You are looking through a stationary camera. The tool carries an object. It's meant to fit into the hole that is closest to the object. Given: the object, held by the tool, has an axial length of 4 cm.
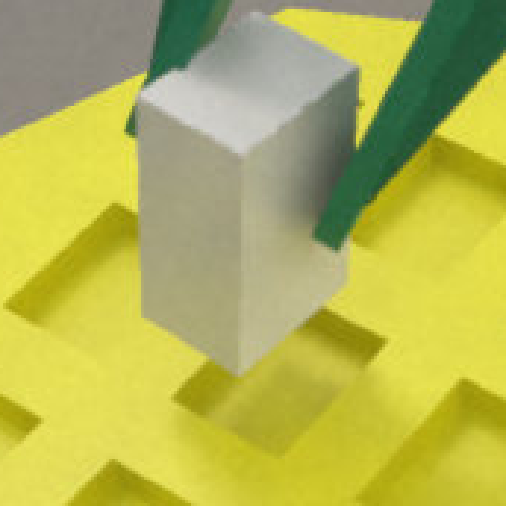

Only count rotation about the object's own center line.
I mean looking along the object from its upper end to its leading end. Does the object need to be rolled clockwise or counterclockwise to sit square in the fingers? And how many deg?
Counterclockwise, 16°
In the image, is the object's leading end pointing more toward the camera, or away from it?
Away
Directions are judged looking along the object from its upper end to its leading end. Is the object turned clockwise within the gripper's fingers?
Yes
